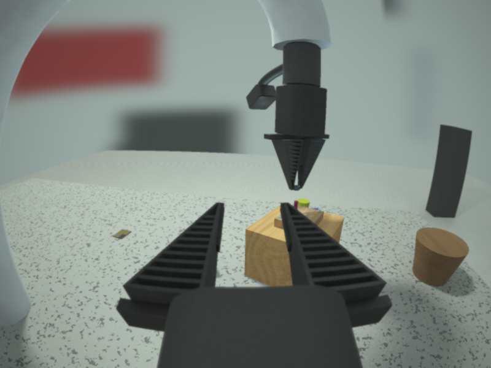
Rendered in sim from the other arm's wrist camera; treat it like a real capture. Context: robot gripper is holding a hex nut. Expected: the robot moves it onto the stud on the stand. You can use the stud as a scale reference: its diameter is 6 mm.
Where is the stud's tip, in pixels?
(296, 201)
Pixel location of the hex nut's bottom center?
(295, 189)
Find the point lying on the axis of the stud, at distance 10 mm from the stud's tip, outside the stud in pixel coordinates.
(296, 194)
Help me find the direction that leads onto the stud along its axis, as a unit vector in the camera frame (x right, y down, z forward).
[-0.02, 0.96, 0.29]
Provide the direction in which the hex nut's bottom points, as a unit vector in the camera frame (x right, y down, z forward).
[-0.02, 0.96, 0.29]
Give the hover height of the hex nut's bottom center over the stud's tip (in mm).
14.1 mm
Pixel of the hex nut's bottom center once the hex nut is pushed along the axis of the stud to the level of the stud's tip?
(295, 199)
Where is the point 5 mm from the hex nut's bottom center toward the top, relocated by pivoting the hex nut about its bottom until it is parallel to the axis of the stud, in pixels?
(296, 186)
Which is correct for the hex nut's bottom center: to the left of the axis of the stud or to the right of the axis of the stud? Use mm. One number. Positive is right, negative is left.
-1.8
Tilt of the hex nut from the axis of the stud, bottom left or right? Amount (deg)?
Hard to tell from this view: somewhere between 28 degrees left and 5 degrees right. A closer look or another angle would help.
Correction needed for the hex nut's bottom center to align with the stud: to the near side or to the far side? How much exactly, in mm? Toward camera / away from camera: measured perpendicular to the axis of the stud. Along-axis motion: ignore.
Hard to tell from this view: probably between 8.0 mm to the near side and 8.0 mm to the far side. A closer look or another angle would help.
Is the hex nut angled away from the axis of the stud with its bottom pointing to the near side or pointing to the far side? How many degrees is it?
Can't tell exactly from this view: somewhere between 29 degrees to the near side and 4 degrees to the far side. I'd look again from closer, or from another side.
